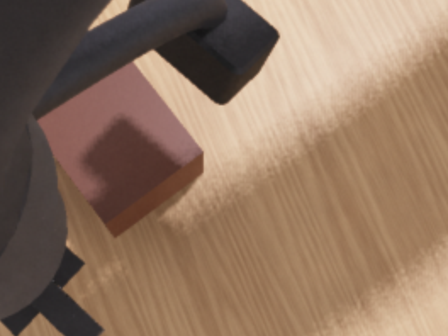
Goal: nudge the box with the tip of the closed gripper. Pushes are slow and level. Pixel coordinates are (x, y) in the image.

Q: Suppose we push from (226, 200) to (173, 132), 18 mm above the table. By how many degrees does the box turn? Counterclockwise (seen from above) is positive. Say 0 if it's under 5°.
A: 30
